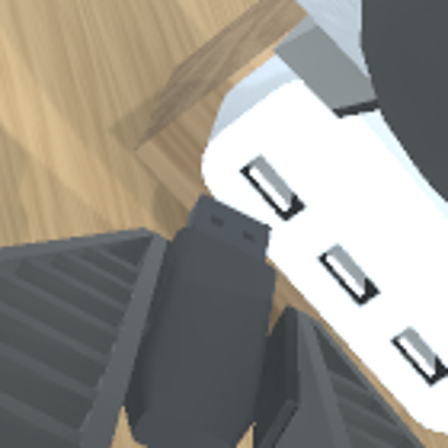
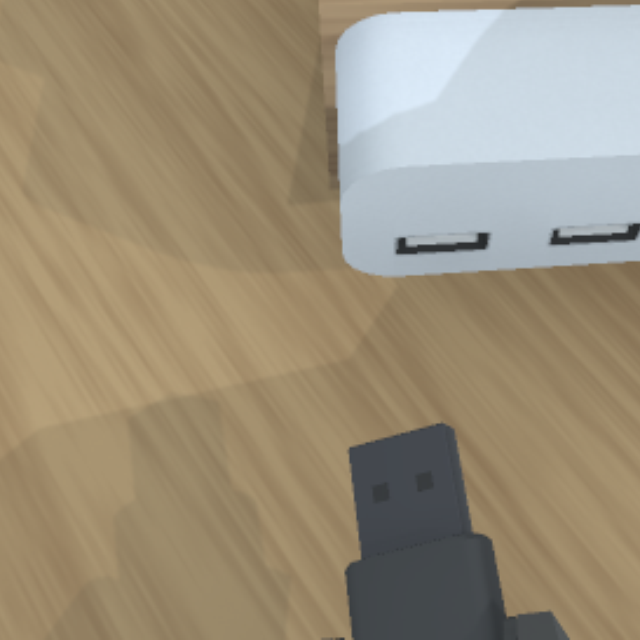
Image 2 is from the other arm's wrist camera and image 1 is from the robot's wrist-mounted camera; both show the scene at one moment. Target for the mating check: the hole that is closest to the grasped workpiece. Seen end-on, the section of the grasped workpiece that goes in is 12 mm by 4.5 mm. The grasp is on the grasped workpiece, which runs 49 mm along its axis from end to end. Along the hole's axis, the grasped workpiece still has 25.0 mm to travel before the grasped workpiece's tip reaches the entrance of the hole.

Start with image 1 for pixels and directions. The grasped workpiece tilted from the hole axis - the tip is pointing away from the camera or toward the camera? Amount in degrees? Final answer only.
toward, 7.2 degrees

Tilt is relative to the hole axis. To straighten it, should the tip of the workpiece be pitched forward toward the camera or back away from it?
The tip should be pitched back away from the camera.

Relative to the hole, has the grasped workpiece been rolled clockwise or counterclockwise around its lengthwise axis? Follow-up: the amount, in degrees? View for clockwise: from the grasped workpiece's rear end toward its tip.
counterclockwise, 21.7 degrees

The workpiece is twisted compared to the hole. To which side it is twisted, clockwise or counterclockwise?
Counterclockwise

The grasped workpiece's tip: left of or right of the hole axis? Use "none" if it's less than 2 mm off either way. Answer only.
left

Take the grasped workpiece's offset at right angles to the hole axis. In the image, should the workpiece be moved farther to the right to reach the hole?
Yes

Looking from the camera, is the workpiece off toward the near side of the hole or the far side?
Near side
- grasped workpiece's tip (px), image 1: [230, 219]
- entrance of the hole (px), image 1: [273, 188]
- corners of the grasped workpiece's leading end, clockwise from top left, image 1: [202, 191], [272, 226], [258, 246], [189, 212]
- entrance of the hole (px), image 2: [442, 243]
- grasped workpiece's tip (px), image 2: [401, 437]
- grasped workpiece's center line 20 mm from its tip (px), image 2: [430, 632]
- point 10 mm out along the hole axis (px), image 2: [449, 314]
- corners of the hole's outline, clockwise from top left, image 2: [397, 237], [489, 232], [486, 249], [396, 254]
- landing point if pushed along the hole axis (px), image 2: [388, 245]
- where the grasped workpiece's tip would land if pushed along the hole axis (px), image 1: [247, 156]

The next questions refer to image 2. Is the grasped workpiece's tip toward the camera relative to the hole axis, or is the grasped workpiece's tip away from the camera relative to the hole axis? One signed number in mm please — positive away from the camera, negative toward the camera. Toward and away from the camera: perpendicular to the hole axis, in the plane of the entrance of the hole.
-1.0

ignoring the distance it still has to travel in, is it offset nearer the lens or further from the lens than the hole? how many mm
nearer the lens, 1.0 mm
